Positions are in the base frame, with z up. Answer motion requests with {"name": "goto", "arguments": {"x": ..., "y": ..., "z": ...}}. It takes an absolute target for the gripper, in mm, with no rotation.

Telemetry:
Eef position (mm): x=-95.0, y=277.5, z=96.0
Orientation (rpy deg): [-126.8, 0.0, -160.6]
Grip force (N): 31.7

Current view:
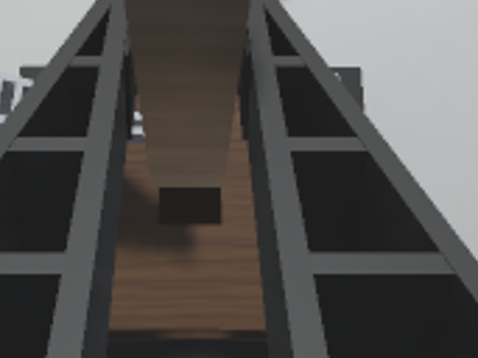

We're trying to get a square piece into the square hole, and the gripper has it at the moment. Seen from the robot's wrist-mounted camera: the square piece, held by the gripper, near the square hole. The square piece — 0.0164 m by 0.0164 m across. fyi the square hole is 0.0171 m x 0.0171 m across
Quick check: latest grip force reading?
31.7 N
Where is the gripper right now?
x=-95.0, y=277.5, z=96.0
